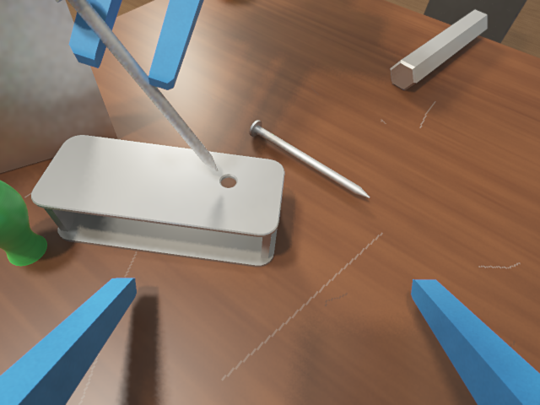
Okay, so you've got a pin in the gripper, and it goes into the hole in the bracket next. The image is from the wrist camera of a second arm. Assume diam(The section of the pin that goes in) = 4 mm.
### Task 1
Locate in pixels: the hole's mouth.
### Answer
[228, 181]

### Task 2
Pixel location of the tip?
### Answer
[217, 171]

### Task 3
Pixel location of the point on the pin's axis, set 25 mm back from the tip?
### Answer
[173, 116]

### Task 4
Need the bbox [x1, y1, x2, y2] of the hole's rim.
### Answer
[220, 174, 236, 187]

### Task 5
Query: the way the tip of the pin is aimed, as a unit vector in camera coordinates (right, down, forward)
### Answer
[0.49, 0.65, 0.58]

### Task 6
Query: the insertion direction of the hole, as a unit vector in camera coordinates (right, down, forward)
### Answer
[-0.07, 0.59, 0.80]

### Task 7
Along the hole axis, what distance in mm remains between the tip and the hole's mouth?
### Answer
4.3 mm

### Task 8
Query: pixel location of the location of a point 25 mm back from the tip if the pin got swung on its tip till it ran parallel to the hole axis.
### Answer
[213, 117]

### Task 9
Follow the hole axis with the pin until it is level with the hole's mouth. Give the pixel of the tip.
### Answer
[218, 178]

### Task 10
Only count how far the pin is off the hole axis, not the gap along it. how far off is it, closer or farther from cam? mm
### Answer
farther, 1.4 mm

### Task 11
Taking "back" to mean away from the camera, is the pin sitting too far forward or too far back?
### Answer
too far back

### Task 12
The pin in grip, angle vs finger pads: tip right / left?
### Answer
right

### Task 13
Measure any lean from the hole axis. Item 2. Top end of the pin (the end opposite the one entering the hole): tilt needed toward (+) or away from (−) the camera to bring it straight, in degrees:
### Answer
17°

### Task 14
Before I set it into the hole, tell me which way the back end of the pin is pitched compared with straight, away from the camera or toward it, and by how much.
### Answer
Away from the camera by 17°

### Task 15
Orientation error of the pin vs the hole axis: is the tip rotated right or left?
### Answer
right

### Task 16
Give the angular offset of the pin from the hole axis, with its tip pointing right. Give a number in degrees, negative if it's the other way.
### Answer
31

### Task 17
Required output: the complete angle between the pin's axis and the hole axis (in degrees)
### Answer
35
